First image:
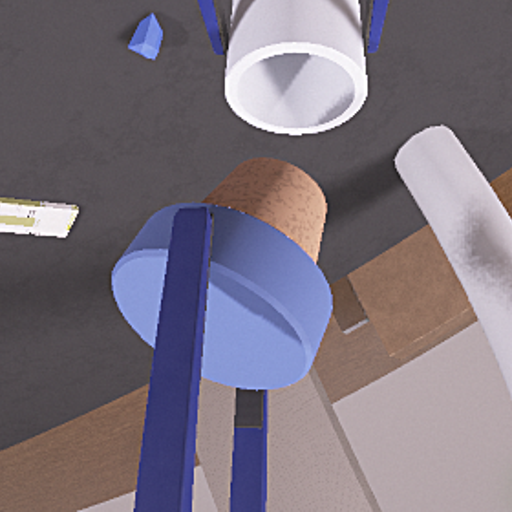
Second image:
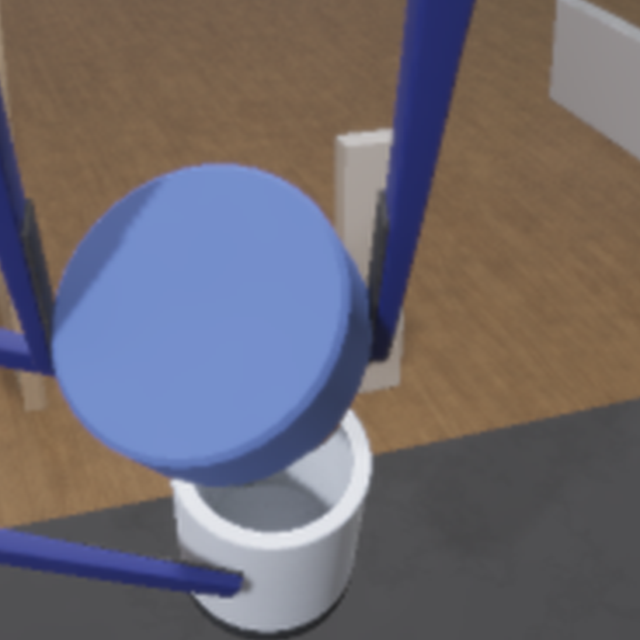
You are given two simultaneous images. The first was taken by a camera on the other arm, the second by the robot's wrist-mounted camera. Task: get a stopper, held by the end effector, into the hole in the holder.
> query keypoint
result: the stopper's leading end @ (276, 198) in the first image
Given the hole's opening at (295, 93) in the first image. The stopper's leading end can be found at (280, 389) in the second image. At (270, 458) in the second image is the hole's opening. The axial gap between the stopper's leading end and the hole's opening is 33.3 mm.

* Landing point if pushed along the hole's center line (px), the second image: (277, 479)
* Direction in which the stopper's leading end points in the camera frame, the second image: [0.38, 0.27, 0.89]
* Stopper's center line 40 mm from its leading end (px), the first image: (212, 317)
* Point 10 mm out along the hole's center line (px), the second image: (271, 433)
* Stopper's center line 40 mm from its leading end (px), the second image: (199, 315)

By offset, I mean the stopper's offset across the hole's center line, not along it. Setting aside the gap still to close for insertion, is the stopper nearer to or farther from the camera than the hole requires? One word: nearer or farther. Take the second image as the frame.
nearer

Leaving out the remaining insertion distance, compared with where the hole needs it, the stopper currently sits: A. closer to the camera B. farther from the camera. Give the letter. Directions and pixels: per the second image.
A

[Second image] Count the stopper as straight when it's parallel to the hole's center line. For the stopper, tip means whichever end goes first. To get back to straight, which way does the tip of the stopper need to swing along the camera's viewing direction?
Toward the camera

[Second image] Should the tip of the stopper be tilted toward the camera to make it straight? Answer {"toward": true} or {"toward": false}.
{"toward": true}

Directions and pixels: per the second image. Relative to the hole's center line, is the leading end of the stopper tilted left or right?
Right

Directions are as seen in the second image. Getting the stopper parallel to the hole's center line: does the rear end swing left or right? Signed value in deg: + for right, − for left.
+18.0
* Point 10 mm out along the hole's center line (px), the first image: (295, 121)
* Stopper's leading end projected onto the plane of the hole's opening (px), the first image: (279, 97)
